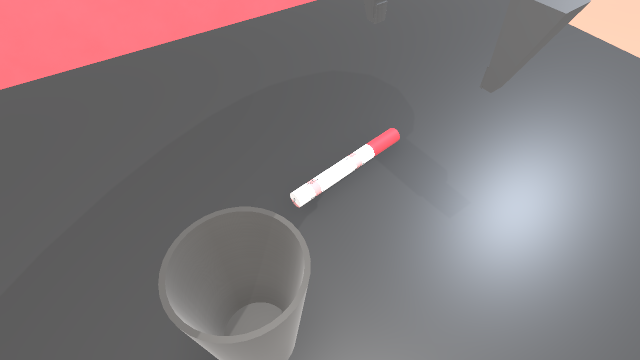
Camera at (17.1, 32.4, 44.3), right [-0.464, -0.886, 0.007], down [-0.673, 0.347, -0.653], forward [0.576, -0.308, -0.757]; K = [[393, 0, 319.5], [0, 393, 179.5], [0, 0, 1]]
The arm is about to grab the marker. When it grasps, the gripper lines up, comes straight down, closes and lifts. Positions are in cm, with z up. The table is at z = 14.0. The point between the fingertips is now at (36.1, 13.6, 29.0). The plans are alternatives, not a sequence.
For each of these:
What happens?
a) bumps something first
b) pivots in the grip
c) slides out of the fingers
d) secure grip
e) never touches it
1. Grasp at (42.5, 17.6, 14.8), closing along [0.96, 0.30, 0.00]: d
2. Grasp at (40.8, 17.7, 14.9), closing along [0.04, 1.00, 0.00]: a
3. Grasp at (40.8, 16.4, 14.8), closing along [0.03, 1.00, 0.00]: a
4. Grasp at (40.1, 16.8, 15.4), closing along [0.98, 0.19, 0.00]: c
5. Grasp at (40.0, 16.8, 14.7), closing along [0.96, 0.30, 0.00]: d
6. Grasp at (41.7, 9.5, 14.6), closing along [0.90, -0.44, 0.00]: c
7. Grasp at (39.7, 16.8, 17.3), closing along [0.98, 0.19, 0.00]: e
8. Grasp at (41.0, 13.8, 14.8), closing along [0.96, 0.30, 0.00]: d
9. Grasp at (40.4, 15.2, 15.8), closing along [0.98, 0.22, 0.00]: e
